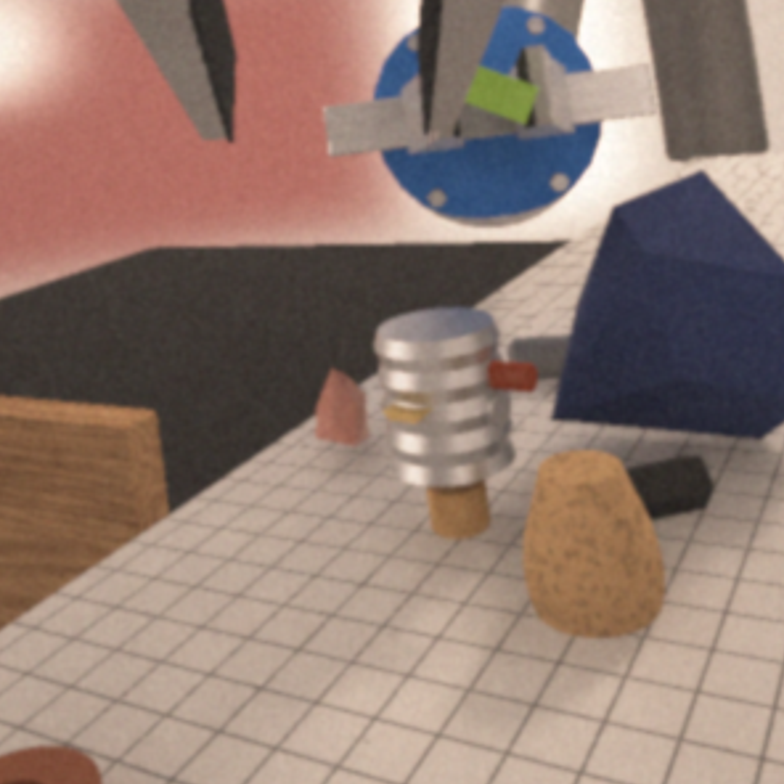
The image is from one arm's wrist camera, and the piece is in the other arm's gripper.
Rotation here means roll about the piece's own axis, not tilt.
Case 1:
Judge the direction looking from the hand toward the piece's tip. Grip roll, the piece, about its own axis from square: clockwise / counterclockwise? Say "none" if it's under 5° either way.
Counterclockwise

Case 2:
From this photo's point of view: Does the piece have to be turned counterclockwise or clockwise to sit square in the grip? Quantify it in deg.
28° counterclockwise

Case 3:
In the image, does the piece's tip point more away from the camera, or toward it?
Toward
